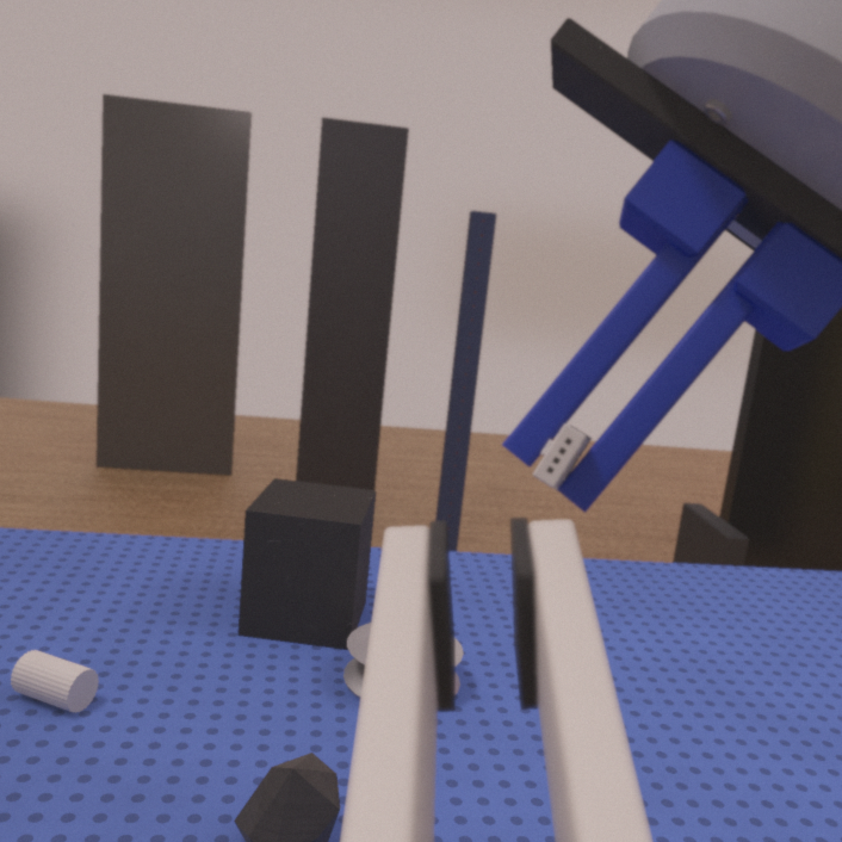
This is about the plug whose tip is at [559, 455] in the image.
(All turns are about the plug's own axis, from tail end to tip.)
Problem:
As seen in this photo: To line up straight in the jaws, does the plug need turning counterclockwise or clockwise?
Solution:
Clockwise
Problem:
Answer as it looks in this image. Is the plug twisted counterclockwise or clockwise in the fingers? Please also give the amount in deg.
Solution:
Counterclockwise, 7°
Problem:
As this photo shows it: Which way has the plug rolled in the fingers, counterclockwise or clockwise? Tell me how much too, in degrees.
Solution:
Counterclockwise, 7°
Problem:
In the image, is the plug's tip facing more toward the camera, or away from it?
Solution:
Toward
